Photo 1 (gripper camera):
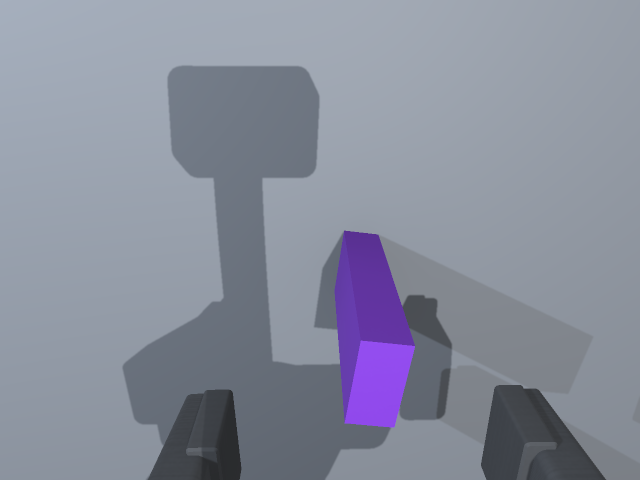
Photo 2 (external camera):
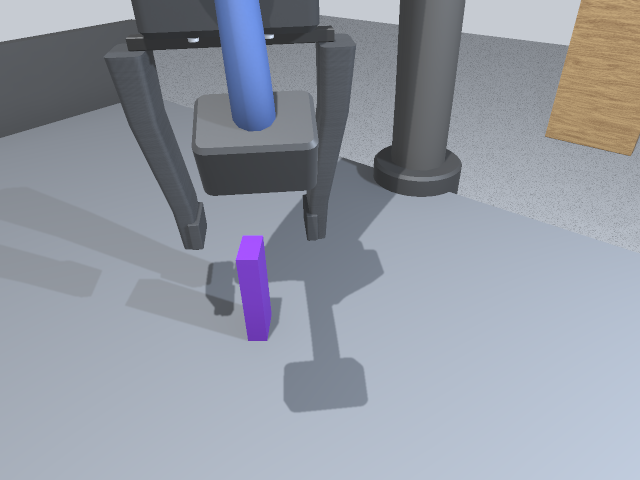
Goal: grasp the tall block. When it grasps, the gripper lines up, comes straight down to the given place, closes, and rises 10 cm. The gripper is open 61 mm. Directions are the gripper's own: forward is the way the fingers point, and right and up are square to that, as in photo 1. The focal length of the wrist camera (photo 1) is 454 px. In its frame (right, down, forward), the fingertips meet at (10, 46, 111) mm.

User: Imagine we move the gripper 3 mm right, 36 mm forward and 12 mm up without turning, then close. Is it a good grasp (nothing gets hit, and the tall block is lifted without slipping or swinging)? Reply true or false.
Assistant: true
